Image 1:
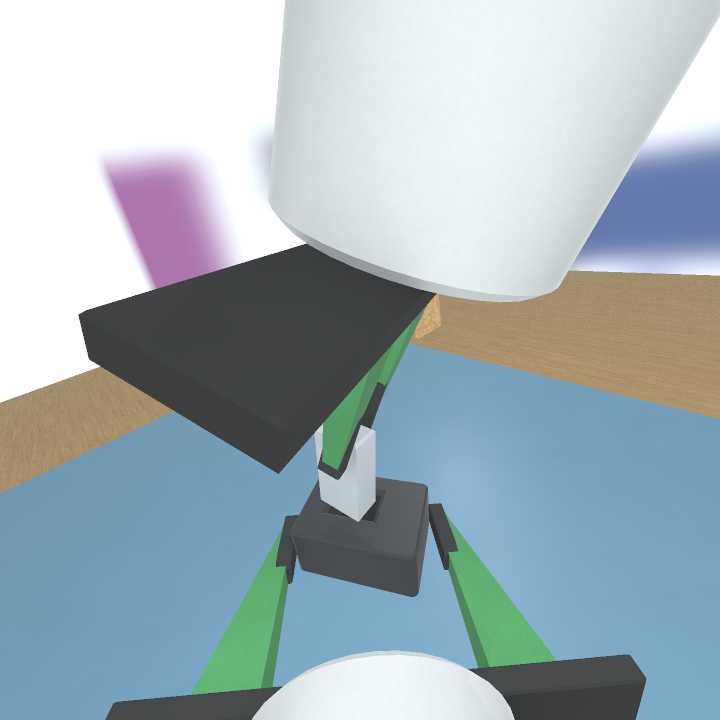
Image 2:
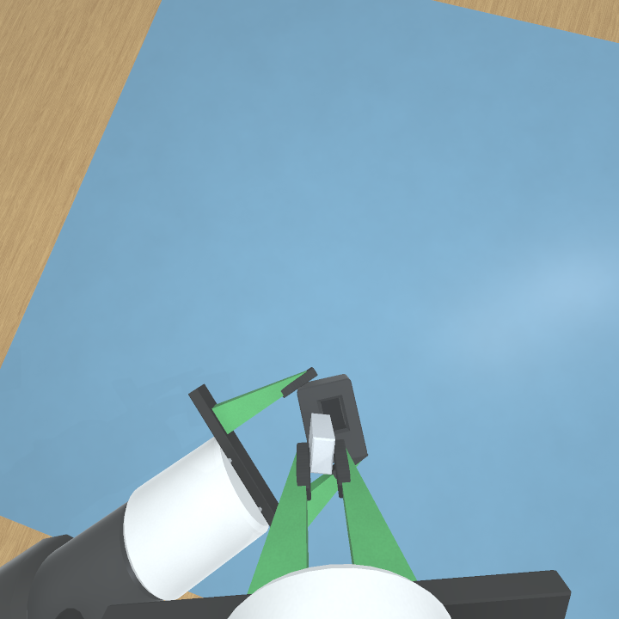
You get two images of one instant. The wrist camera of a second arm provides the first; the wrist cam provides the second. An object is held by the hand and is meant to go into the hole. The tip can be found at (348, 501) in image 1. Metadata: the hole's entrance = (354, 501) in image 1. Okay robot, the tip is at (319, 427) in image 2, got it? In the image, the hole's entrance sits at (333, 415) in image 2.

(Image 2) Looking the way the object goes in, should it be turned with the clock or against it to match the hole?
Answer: Against it
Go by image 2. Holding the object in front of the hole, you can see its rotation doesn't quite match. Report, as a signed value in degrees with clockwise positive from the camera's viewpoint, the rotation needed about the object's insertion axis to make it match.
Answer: -18 degrees
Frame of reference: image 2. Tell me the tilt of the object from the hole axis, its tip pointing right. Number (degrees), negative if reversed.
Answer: 0
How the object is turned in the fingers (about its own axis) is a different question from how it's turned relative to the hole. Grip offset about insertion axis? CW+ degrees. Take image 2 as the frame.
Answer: +10°
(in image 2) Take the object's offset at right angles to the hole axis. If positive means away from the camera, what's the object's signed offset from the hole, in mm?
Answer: +2.6 mm
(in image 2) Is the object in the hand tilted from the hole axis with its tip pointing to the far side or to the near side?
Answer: Near side
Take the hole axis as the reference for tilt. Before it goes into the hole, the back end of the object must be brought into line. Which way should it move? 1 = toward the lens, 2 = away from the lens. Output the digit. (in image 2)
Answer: 1
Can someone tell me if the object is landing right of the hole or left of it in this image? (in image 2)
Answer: It's landing left of it.
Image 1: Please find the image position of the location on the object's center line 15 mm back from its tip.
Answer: (346, 471)
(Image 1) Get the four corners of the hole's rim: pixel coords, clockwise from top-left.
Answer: (338, 486), (380, 493), (372, 518), (326, 510)
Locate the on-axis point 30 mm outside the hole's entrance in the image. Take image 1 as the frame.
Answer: (345, 443)
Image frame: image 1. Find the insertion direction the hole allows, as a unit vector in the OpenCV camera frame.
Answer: [0.10, 0.90, 0.42]
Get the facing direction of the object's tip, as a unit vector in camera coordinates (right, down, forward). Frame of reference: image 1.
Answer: [0.02, 0.89, 0.45]
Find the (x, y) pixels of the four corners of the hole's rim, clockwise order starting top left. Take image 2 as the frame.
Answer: (319, 402), (340, 398), (346, 428), (326, 433)
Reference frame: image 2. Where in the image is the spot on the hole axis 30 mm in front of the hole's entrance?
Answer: (337, 431)
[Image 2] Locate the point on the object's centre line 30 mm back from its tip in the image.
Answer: (321, 452)
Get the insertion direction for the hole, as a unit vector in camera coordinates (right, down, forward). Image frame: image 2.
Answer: [0.01, 0.08, 1.00]
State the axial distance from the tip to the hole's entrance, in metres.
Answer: 0.0110 m
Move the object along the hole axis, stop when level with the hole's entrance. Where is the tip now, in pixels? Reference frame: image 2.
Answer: (318, 422)
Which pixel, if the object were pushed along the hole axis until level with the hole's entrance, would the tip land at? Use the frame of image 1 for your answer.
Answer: (351, 522)
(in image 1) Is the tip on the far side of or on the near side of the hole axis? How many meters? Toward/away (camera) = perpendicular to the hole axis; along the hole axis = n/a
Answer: Near side, 0.0098 m
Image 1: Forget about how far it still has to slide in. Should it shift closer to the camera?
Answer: No
